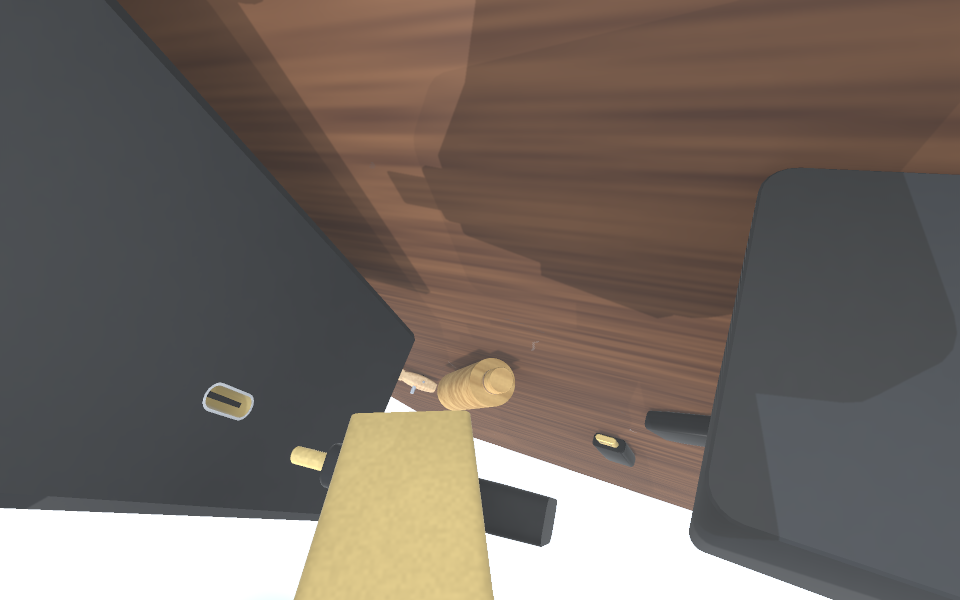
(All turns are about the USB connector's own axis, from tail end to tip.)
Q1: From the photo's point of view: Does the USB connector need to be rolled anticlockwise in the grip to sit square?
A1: No
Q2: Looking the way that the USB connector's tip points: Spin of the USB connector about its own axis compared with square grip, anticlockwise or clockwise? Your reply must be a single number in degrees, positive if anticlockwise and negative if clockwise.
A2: +23
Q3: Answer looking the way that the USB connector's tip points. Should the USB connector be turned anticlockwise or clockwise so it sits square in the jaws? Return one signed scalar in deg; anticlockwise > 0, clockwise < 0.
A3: -23
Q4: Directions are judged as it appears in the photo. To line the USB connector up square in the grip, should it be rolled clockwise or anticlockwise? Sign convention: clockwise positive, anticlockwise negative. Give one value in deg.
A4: +23
